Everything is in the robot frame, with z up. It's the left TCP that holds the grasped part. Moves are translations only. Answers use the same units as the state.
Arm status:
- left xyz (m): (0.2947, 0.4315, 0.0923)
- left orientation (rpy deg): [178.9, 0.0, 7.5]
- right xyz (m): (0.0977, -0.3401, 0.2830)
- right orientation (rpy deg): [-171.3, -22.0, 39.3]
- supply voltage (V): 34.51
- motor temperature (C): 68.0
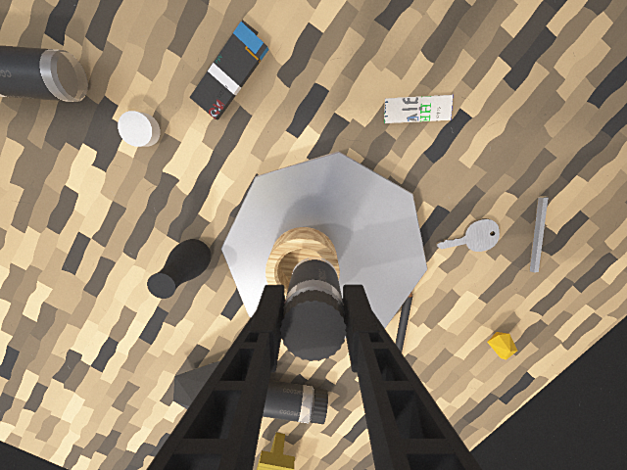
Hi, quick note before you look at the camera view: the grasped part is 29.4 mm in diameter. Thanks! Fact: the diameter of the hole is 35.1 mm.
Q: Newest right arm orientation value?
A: [-171.3, -22.0, 39.3]
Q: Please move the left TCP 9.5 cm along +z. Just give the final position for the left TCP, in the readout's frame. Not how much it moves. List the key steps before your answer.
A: Now at (0.2947, 0.4315, 0.0923)
Move by (0.0000, 0.0000, 0.0950)
x: 0.2947 + 0.0000 = 0.2947
y: 0.4315 + 0.0000 = 0.4315
z: 0.0923 + 0.0950 = 0.1873
Answer: (0.2947, 0.4315, 0.1873)
